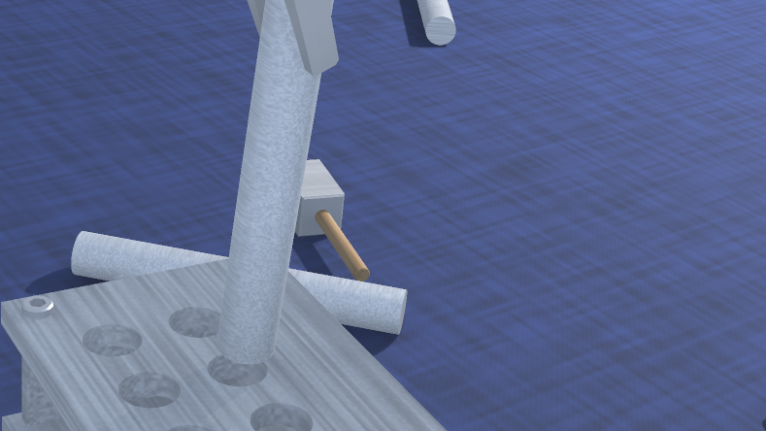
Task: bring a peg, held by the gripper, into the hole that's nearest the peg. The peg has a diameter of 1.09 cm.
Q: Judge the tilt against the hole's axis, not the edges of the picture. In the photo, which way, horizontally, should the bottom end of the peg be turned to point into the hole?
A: Right

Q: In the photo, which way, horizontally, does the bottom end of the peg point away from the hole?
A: Left

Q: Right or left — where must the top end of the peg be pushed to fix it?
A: It must be pushed to the left.

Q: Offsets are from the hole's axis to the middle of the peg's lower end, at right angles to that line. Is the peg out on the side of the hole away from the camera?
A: Yes

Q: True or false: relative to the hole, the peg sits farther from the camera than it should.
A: True

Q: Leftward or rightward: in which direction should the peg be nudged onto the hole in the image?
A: Leftward

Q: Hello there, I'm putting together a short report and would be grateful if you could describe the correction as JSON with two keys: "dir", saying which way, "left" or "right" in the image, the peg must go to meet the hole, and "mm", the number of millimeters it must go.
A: {"dir": "left", "mm": 1.2}

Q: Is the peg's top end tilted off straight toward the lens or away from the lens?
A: Toward the lens, 5 degrees.
